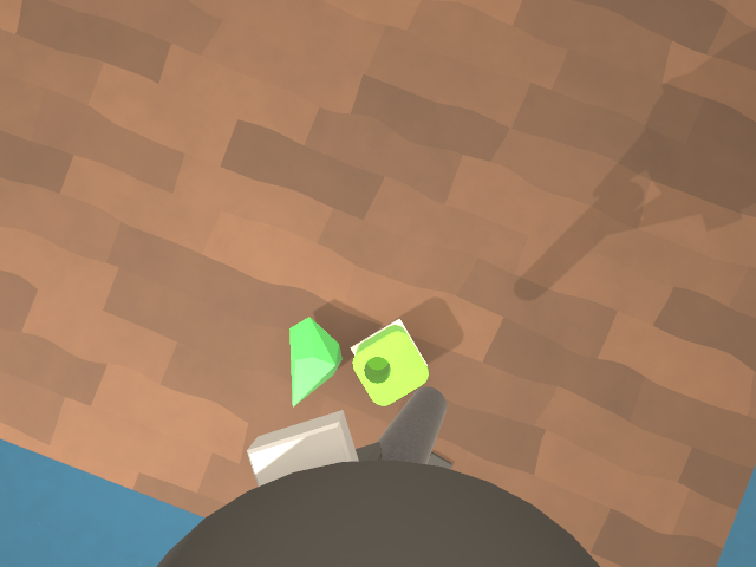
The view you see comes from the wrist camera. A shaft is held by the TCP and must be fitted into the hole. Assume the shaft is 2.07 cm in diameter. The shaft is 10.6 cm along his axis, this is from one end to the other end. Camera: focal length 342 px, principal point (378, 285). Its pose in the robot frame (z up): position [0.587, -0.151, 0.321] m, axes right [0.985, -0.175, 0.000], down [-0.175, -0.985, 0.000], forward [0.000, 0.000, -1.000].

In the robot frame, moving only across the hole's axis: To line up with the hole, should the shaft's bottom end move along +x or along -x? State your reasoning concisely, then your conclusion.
Move right ≈ -29.5 mm, along [0.98, -0.18, 0.00]
Move down in the image ≈ -1.2 mm, along [-0.18, -0.98, 0.00]
x: -29.5 × 0.98 + -1.2 × -0.18 = -28.7 mm
Answer: -x
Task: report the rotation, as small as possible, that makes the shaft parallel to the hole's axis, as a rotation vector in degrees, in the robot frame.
[5, 17, 0]
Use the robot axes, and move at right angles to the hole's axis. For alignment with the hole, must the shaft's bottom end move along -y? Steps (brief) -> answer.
Move right ≈ -29.5 mm, along [0.98, -0.18, 0.00]
Move down in the image ≈ -1.2 mm, along [-0.18, -0.98, 0.00]
y: -29.5 × -0.18 + -1.2 × -0.98 = 6.5 mm
Answer: no
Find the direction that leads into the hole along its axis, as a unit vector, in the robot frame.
[0.00, 0.00, -1.00]
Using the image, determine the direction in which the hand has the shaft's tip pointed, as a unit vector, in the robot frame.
[0.30, -0.08, -0.95]
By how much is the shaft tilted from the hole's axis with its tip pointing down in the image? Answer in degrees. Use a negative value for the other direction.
1
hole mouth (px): (377, 370)
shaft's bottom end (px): (428, 404)
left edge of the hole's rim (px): (364, 370)
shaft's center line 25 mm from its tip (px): (420, 420)
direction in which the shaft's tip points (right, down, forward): [0.31, 0.02, 0.95]
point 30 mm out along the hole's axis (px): (377, 380)
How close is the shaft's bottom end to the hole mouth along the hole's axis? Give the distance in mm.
Can't tell exactly when looking along the axis: about 58 to 87 mm. A look from the side would help.
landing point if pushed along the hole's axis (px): (414, 371)
